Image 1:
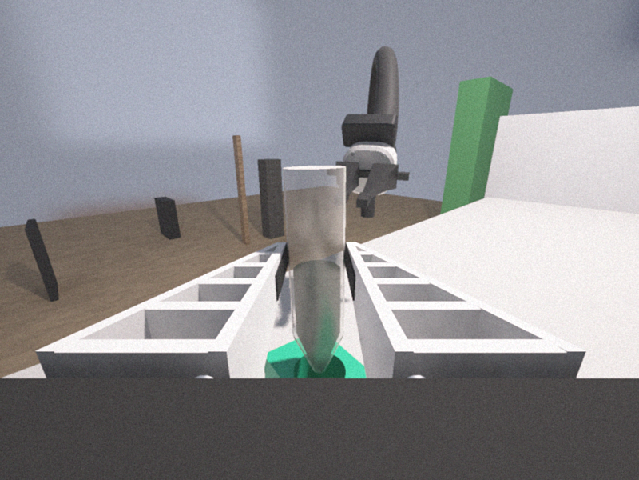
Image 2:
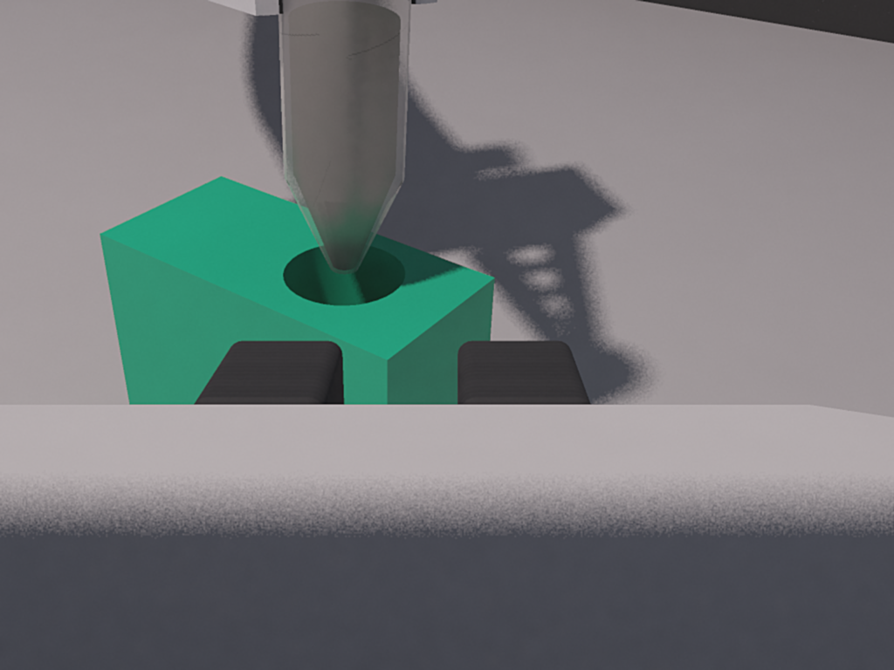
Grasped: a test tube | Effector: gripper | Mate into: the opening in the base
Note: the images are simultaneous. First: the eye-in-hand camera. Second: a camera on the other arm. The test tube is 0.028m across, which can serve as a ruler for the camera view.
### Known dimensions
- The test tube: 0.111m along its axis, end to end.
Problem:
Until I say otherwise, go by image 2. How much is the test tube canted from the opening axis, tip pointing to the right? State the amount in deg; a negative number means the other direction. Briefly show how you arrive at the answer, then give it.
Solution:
Tip at (344, 266)
50 mm back along its center line: (344, 71)
If it were straight, that would be at (339, 70)
The difference has a component of 5.4 px to the right
At about 4.58 px/mm, that's 5.4 / 4.58 = 1.2 mm
Its rear end leans asin(1.2 / 50) = 1° that way, so its tip points to the left
Final answer: -1

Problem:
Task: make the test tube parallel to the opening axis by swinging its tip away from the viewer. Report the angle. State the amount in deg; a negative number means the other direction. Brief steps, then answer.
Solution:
Tip at (344, 266)
50 mm back along its center line: (344, 71)
If it were straight, that would be at (339, 70)
The difference has a component of 0.8 px toward the viewer
At about 1.6 px/mm, that's 0.8 / 1.6 = 0.5 mm
Its rear end leans asin(0.5 / 50) = 1° that way, so its tip points away from the viewer
Final answer: -1

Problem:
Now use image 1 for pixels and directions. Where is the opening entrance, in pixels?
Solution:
(319, 370)

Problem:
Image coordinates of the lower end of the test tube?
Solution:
(319, 368)

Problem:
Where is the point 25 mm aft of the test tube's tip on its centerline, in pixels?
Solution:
(318, 331)

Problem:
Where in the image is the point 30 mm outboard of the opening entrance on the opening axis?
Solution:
(319, 325)

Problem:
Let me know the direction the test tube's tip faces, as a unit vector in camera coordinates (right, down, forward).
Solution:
[0.02, 0.95, 0.30]

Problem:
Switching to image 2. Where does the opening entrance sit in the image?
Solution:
(344, 273)

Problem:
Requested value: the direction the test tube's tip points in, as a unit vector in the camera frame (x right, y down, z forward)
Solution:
[-0.06, 0.82, 0.57]

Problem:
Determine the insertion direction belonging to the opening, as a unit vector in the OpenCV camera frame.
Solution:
[-0.03, 0.83, 0.56]

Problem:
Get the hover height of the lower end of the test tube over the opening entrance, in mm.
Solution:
1.5

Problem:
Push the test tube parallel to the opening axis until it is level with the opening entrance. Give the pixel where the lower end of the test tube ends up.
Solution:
(344, 272)

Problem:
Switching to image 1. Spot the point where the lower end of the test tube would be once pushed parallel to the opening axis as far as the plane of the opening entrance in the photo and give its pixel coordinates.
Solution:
(319, 370)
